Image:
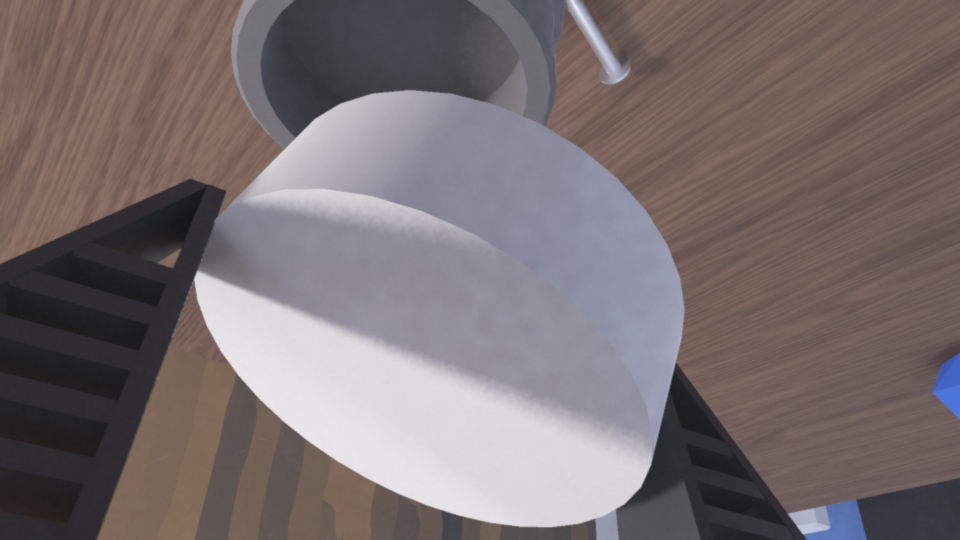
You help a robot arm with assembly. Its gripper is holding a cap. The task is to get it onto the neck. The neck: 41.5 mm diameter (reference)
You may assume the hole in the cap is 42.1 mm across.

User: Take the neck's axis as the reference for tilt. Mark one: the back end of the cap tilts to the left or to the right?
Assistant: left

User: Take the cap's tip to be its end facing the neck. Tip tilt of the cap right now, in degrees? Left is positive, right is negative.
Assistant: -21°

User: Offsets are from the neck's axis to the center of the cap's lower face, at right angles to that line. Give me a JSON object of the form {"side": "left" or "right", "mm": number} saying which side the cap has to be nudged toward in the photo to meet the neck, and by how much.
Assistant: {"side": "left", "mm": 10.6}

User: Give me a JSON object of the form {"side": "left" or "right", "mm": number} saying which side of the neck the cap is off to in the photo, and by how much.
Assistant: {"side": "right", "mm": 10.6}

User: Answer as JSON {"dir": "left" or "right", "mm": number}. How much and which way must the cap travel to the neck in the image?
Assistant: {"dir": "left", "mm": 10.6}

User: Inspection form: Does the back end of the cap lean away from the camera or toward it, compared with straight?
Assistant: The back end leans 8° toward the camera.

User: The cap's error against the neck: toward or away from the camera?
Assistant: Away

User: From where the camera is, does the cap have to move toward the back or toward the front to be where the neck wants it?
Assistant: front

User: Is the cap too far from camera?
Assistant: Yes
